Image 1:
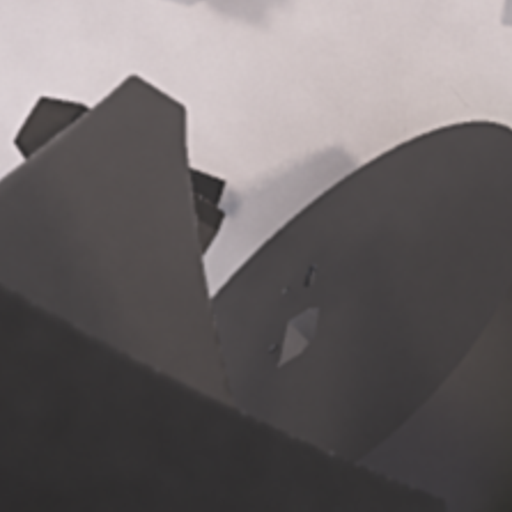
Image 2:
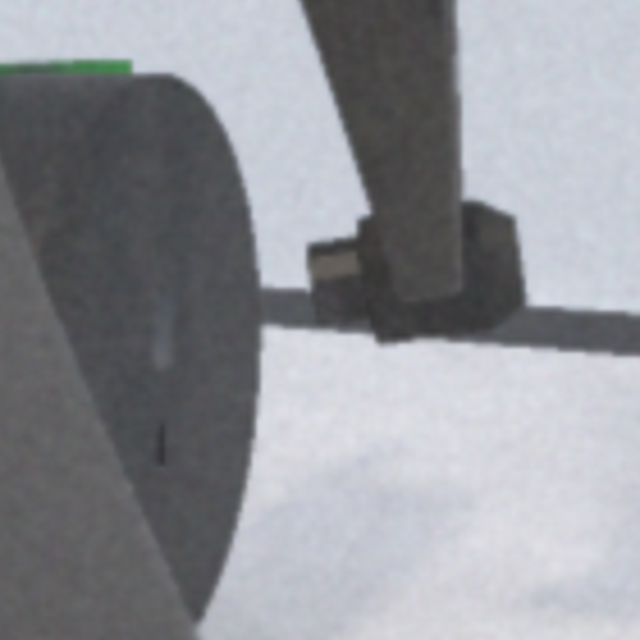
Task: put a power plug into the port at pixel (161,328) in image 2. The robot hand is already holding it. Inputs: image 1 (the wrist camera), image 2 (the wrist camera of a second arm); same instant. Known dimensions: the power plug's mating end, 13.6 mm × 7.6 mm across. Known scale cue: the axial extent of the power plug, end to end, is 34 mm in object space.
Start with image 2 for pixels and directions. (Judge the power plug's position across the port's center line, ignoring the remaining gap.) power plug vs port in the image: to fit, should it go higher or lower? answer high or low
low
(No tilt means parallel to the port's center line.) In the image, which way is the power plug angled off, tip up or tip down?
Tip down
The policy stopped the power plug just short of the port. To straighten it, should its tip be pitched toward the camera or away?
Its tip should be pitched away from the camera.
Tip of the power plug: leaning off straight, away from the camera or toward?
Toward
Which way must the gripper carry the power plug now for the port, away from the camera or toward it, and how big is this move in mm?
Away from the camera, 8.3 mm.
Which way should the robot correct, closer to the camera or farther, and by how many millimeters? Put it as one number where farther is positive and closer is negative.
+8.3 mm
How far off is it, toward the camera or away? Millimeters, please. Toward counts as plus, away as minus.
+8.3 mm
